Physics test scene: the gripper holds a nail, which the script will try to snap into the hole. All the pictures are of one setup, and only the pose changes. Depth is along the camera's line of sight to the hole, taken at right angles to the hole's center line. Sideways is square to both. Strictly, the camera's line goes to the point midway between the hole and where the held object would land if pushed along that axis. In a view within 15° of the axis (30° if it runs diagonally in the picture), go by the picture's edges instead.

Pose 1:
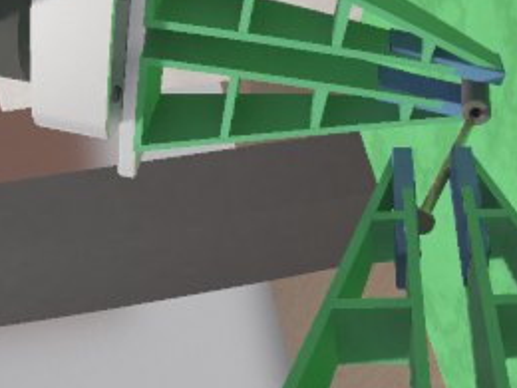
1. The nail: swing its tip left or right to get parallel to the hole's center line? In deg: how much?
Left, 12.9 degrees

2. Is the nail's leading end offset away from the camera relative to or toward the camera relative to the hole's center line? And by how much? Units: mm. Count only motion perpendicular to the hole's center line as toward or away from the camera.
Away, 1 mm

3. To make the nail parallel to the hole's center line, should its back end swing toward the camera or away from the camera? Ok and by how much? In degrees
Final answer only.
Away, 7.6 degrees
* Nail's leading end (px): (472, 116)

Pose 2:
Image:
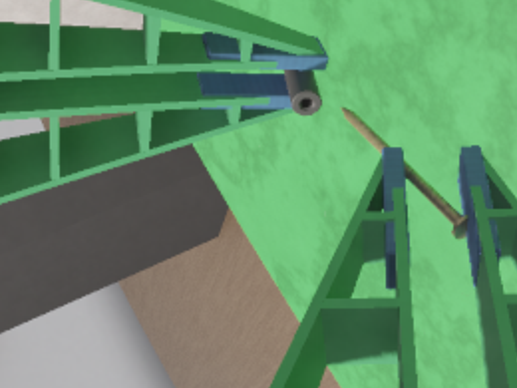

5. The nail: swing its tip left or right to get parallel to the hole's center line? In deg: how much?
Right, 20.1 degrees

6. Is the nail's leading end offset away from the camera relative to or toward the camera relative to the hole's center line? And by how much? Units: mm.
Away, 2 mm

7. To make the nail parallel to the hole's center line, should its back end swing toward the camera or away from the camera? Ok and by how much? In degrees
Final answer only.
Toward, 4.8 degrees
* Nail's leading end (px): (341, 107)

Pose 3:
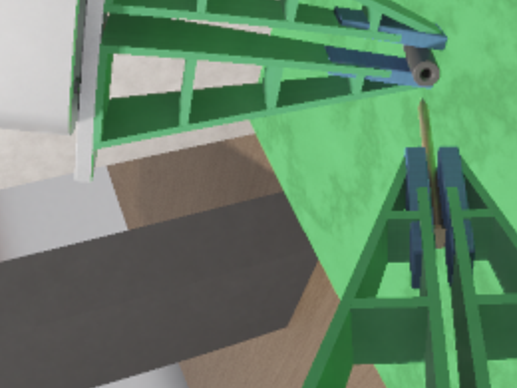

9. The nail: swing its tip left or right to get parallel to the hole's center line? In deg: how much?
Left, 7.3 degrees

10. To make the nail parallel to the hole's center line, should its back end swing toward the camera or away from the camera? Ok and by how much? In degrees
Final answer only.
Toward, 6.5 degrees
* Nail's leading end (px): (422, 98)

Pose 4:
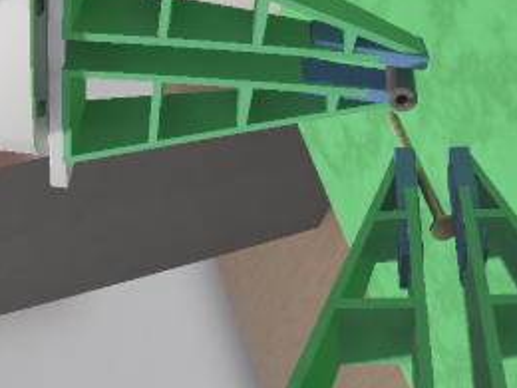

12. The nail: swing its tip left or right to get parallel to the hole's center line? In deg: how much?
Right, 11.5 degrees

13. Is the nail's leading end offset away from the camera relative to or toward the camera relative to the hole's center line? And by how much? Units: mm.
Away, 2 mm

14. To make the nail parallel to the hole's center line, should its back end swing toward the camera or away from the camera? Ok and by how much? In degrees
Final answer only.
Away, 5.3 degrees
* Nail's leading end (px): (389, 109)

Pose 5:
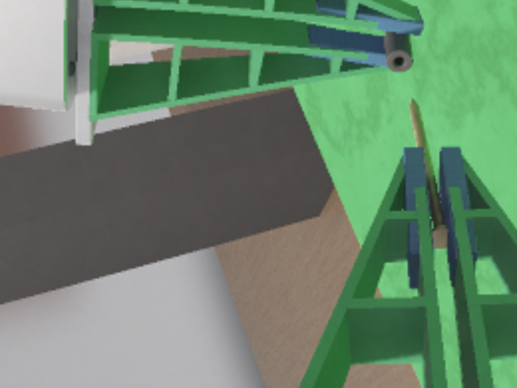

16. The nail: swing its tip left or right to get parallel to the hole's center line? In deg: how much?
Right, 3.9 degrees

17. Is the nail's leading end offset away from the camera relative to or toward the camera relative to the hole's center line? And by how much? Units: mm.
Toward, 4 mm

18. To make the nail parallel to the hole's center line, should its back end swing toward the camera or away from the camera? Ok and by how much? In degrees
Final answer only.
0.0 degrees
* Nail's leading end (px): (412, 98)

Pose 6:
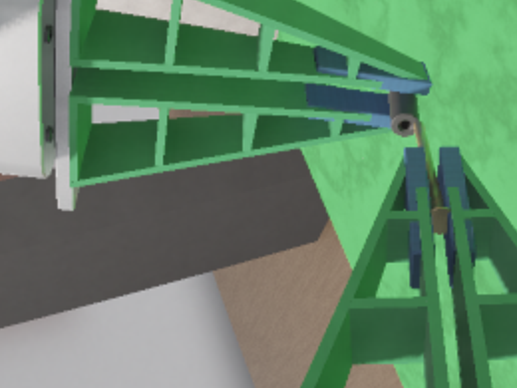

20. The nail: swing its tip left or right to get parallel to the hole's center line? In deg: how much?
Right, 2.7 degrees

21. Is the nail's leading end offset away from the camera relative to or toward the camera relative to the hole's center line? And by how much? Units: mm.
Toward, 2 mm

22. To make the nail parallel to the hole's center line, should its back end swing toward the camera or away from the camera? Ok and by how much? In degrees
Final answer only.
Away, 10.9 degrees
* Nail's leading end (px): (417, 118)

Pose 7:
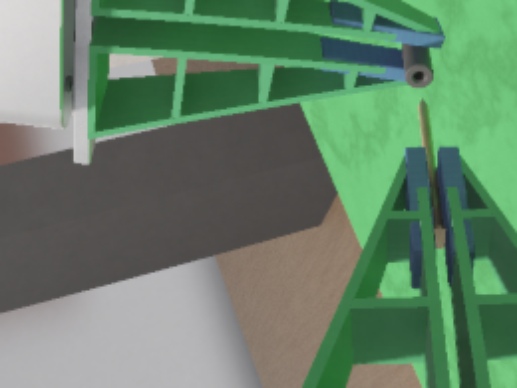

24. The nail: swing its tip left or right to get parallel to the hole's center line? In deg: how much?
0.0 degrees

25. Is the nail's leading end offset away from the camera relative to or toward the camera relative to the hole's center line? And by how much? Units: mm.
0 mm

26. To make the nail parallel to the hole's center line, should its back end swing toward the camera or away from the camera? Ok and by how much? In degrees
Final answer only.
0.0 degrees
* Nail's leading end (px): (422, 98)

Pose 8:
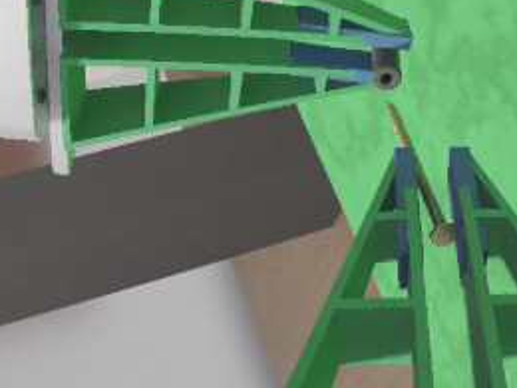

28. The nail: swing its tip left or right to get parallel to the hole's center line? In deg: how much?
Right, 11.6 degrees

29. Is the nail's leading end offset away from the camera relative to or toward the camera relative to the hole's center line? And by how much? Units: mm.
0 mm

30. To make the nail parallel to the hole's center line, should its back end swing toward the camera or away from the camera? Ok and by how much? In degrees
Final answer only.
Away, 0.1 degrees
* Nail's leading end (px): (388, 101)
